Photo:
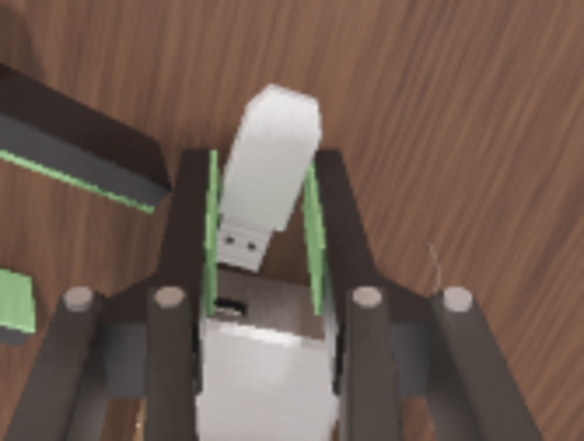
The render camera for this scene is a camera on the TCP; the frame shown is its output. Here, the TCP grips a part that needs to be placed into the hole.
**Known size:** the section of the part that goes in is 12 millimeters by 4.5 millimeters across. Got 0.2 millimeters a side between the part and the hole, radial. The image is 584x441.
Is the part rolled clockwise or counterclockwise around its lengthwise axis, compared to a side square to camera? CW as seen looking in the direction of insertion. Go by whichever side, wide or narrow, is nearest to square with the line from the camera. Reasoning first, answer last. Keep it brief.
Across its tip, its midline runs from (207, 253) to (256, 267)
Square to the camera, that would run from (208, 251) to (256, 269)
So it's rolled about 11° counterclockwise
So: Counterclockwise
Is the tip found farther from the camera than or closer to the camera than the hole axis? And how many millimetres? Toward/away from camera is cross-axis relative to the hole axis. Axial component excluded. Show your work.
Tip at (232, 260), hole at (221, 305)
Gap along the axis ≈ 14.2 mm
Pushed straight in, it lands at (220, 306)
Its miss has a component of 1.9 px closer to the camera
Scale that way ≈ 2.7 px/mm
Offset = 1.9 / 2.7 = 0.7 mm
So: Closer, 0.7 mm
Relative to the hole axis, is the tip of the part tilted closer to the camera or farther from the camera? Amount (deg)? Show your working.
If it were straight, the part would be seen about 53° from end-on
It's seen about 65° from end-on
Its tail end leans 65 - 53 = 12° farther from the camera, so its tip points closer to the camera
So: Closer, 12°
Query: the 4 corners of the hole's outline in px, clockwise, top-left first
(197, 293), (246, 303), (246, 316), (195, 306)
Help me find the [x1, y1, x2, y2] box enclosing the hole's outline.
[195, 293, 246, 316]
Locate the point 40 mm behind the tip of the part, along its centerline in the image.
(290, 102)
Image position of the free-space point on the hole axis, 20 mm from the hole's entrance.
(238, 238)
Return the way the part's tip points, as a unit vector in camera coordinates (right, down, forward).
[-0.32, 0.89, 0.33]
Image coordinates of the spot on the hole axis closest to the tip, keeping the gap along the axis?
(233, 258)
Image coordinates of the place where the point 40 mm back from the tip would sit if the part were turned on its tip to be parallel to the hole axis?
(270, 108)
